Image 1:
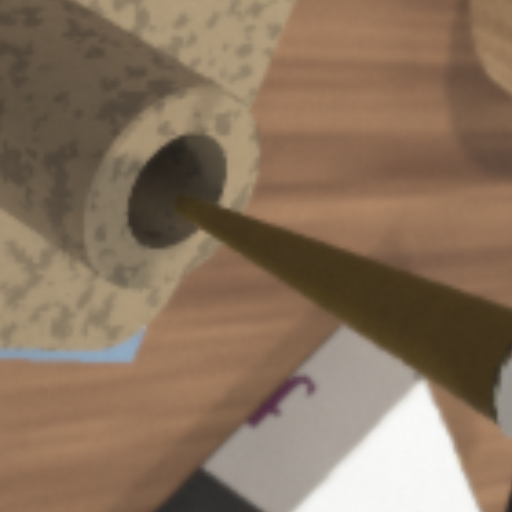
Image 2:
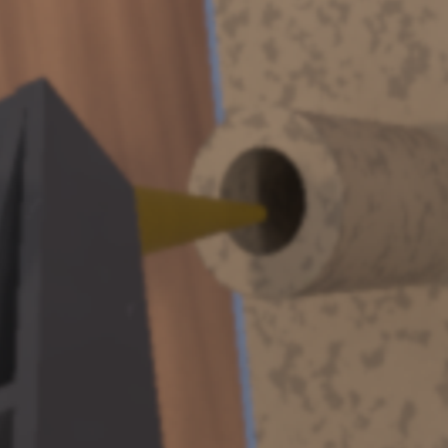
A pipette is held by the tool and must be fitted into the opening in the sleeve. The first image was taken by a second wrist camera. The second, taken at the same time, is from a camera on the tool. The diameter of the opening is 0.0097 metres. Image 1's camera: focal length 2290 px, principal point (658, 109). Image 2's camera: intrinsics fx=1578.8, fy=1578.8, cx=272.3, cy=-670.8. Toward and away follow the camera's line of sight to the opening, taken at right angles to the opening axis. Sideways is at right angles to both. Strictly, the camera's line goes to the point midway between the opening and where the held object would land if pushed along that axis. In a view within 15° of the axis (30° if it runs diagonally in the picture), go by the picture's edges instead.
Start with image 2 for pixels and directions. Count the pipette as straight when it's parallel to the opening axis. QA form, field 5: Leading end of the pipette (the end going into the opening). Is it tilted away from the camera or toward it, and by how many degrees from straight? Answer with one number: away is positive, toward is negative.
-4.9°

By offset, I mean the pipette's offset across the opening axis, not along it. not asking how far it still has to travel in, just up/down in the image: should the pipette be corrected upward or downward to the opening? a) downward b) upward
b

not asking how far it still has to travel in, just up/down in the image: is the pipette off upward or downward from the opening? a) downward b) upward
a

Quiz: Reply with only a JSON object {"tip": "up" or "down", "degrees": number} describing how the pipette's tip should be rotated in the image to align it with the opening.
{"tip": "down", "degrees": 1.9}
